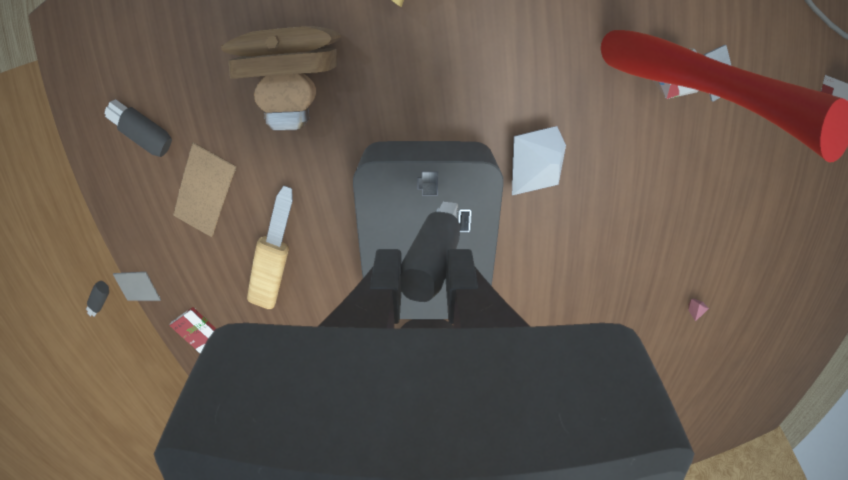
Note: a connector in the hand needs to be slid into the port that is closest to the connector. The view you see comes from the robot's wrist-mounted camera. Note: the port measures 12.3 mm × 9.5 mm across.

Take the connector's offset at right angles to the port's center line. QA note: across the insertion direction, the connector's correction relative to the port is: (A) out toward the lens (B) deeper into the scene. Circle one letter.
A
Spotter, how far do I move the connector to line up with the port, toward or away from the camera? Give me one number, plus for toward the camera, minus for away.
+4.1 mm
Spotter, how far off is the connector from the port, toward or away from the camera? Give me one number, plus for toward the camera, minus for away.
-4.1 mm
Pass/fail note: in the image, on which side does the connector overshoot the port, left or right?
Right
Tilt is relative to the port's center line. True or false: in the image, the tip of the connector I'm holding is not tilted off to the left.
True
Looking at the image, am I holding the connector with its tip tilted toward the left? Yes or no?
No
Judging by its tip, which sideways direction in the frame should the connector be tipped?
Left
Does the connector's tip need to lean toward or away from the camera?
It needs to lean toward the camera.
